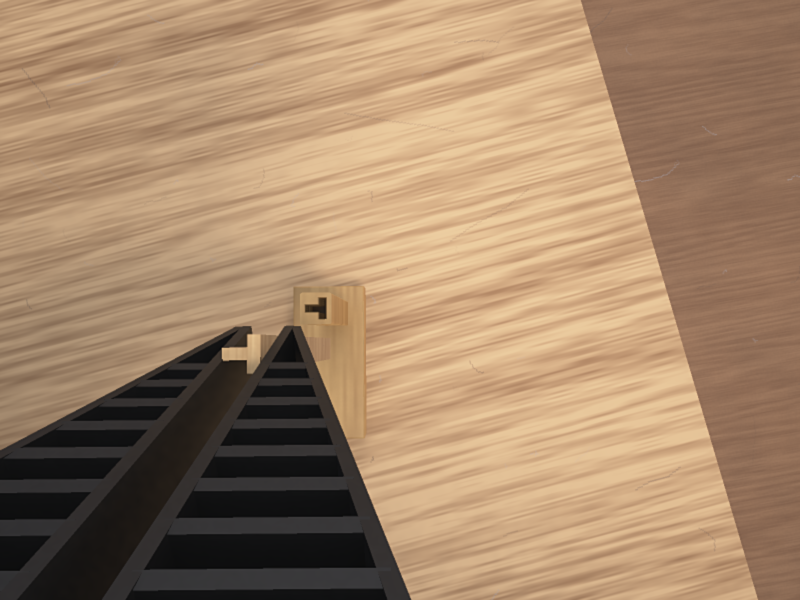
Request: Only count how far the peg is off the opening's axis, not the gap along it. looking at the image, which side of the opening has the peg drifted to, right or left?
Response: right

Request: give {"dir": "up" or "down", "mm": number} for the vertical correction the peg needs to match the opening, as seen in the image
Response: {"dir": "up", "mm": 14}

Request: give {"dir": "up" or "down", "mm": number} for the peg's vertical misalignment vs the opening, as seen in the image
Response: {"dir": "down", "mm": 14}

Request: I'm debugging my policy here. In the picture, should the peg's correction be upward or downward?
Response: Upward
